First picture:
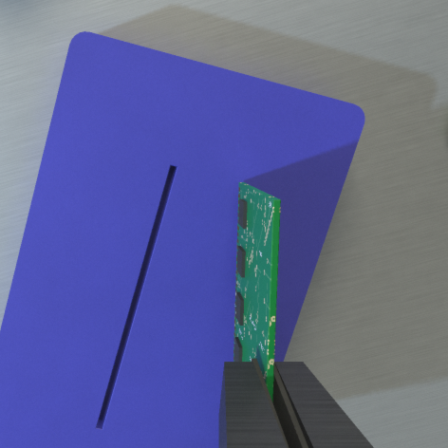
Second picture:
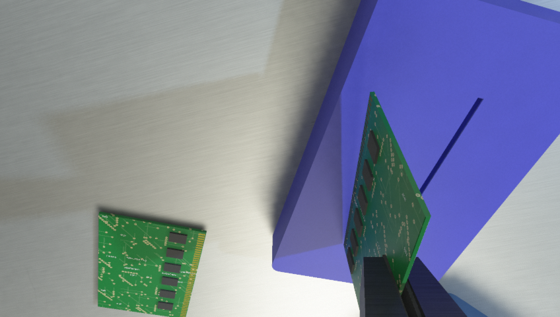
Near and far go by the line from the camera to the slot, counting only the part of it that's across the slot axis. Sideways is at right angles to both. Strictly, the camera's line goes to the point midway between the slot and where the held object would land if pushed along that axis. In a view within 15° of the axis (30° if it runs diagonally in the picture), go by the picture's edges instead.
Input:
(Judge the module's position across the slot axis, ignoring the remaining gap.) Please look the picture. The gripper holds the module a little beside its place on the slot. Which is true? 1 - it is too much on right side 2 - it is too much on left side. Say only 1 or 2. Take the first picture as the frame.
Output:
1
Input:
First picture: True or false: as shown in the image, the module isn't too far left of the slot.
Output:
True
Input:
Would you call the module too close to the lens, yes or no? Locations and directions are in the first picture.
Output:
No
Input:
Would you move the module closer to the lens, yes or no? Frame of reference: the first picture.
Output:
Yes
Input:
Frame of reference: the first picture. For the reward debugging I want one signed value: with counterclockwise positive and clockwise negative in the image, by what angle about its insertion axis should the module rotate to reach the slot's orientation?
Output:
-15°
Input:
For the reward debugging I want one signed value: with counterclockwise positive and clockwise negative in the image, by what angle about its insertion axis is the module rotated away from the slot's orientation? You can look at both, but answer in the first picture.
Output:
15°
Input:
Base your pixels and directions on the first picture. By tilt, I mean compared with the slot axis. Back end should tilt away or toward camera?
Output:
away
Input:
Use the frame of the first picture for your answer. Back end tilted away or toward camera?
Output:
toward
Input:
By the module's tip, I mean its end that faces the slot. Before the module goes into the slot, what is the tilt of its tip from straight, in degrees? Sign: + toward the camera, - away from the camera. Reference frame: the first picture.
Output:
-6°
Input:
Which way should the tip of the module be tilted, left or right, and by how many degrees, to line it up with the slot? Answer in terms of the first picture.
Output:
Left, 3 degrees
